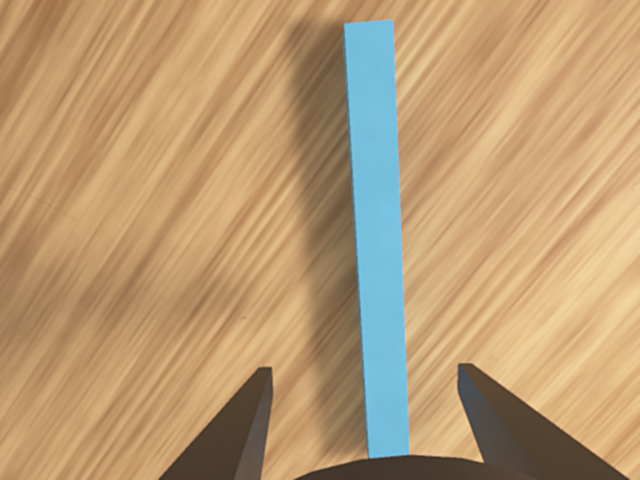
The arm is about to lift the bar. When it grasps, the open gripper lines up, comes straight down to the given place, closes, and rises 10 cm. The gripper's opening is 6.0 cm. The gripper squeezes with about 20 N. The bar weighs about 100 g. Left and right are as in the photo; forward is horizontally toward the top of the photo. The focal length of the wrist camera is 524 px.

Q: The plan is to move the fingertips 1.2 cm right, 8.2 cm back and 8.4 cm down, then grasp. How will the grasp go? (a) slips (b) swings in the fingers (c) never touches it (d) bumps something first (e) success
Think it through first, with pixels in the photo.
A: Open fingertips: (316, 446) and (432, 444)
Their height above the table: 0.5 cm
Way in: clear.
The fingers overlap it by 2.5 cm from their tips.
Width at the pads: 1.8 cm
Once gripped, the pads press on it head-on.
Weight: about 100 g
Center of mass: (377, 267), 10.0 cm horizontally from the middle of where it's gripped
The pads can hold that.
Answer: e
